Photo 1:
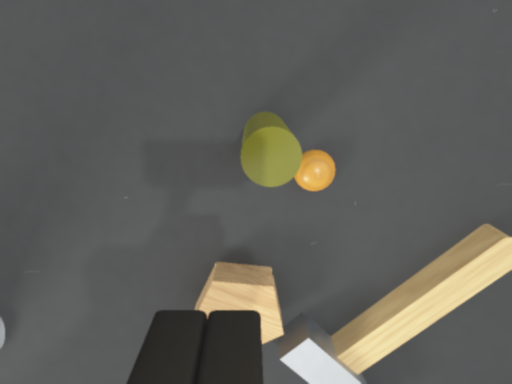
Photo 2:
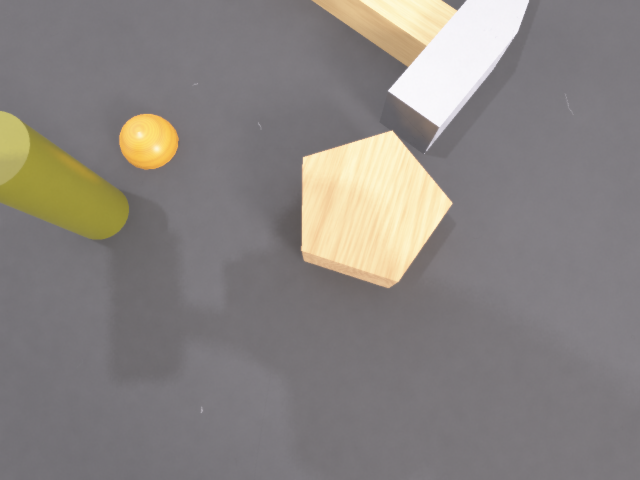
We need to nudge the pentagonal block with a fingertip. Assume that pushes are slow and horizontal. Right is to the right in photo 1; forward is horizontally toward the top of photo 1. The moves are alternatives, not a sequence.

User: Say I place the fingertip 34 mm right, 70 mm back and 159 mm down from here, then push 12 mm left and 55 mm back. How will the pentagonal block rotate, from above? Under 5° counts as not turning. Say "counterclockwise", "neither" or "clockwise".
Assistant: clockwise

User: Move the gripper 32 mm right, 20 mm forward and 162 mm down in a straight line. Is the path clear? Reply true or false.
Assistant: false

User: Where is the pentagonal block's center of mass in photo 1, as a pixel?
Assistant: (239, 306)

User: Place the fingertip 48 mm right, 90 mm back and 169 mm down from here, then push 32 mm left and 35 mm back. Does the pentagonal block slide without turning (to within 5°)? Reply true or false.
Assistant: false
